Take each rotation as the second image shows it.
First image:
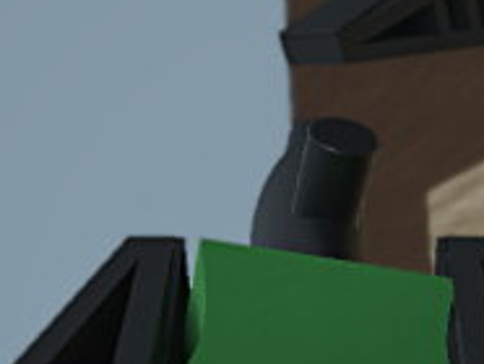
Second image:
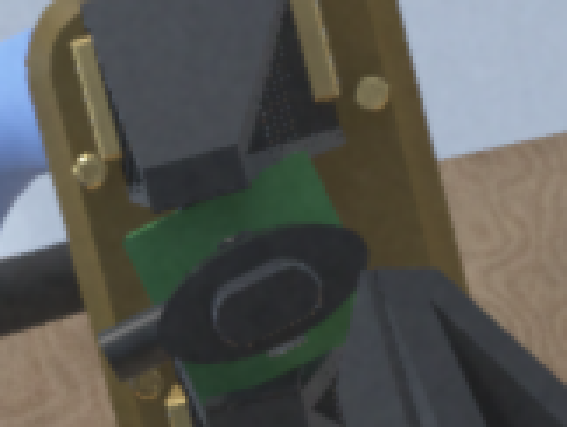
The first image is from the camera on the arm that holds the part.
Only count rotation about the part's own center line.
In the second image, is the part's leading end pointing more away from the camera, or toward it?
Toward
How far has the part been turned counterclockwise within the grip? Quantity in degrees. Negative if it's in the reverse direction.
12
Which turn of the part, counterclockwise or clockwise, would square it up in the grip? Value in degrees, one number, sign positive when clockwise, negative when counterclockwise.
12
